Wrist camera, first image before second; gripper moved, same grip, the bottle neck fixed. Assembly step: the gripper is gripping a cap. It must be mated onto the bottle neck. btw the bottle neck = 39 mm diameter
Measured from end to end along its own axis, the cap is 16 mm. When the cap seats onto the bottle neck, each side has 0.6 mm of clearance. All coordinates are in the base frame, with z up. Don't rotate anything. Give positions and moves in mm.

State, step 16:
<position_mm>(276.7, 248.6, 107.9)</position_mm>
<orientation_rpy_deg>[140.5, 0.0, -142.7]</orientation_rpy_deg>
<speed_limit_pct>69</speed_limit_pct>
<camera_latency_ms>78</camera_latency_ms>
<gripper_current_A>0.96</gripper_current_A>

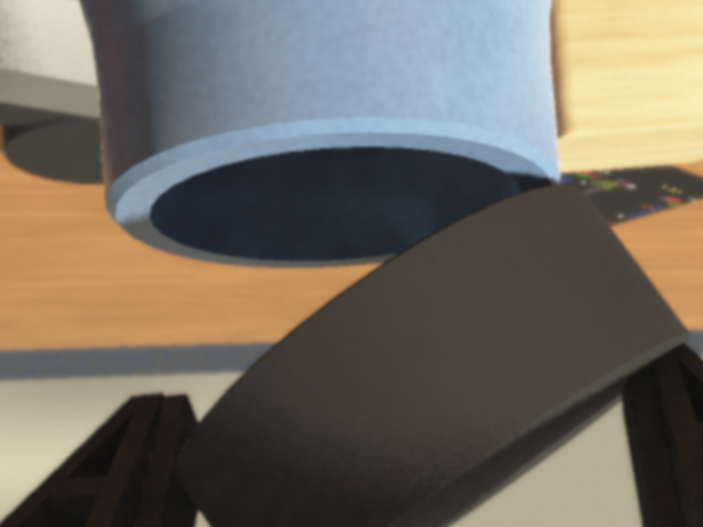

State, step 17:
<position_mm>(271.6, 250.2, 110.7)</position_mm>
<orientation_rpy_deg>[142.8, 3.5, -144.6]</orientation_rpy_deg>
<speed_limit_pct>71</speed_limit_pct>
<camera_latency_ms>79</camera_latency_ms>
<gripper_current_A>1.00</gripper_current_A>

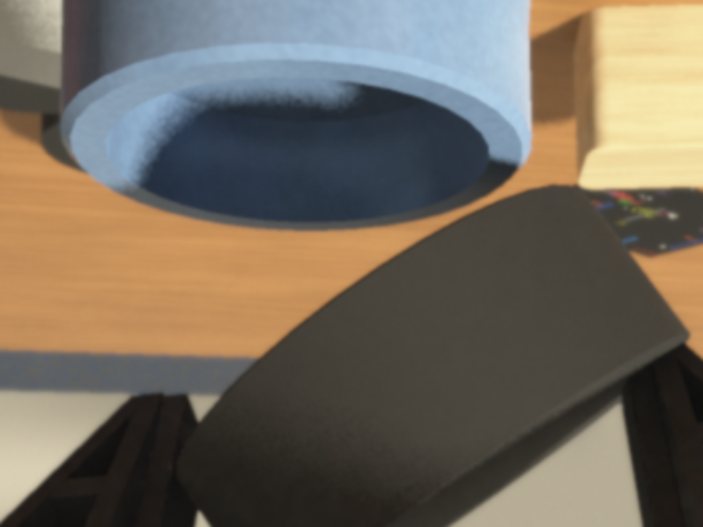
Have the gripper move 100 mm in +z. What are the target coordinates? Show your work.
Now at (271.6, 250.2, 110.7)
Move by (0.0, 0.0, 100.0)
x: 271.6 + 0.0 = 271.6
y: 250.2 + 0.0 = 250.2
z: 110.7 + 100.0 = 210.7
Answer: (271.6, 250.2, 210.7)
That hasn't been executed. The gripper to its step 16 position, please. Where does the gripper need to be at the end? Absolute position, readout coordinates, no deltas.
(276.7, 248.6, 107.9)
